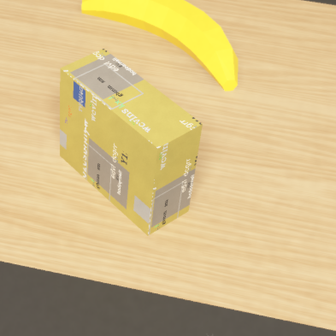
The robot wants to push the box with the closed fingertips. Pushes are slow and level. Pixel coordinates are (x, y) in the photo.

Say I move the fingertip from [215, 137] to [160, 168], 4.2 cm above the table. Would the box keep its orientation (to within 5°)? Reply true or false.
false
